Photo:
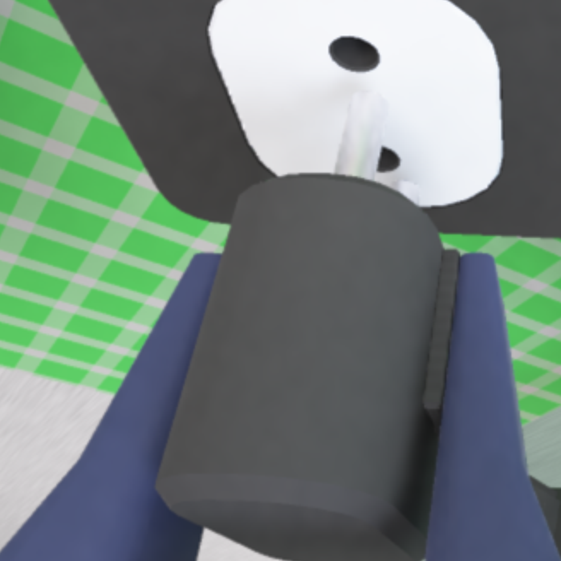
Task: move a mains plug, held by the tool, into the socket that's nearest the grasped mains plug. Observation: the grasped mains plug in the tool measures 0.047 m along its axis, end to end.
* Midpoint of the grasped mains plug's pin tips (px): [389, 145]
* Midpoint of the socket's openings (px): [367, 110]
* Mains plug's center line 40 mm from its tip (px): [324, 466]
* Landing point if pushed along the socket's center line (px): [392, 131]
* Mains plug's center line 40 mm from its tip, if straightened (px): [332, 455]
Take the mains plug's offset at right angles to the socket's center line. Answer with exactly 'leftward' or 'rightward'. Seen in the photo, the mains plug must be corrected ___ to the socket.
leftward
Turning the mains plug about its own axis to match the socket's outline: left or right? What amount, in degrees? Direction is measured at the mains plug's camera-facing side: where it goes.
Right, 4 deg
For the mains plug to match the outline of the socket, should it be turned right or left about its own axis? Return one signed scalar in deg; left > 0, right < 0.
-4
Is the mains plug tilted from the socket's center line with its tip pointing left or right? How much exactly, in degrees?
Right, 1 deg
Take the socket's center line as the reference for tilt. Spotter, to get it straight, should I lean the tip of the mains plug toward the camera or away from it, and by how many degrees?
Away from the camera, 6°
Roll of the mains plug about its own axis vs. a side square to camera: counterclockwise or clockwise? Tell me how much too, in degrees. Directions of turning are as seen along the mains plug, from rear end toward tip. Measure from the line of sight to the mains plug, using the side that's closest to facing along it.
Counterclockwise, 19 deg
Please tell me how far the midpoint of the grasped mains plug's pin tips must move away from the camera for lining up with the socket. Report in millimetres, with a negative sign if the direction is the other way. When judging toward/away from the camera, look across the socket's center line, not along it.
-3
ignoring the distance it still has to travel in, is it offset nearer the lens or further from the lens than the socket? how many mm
further from the lens, 3 mm
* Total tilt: 6 deg
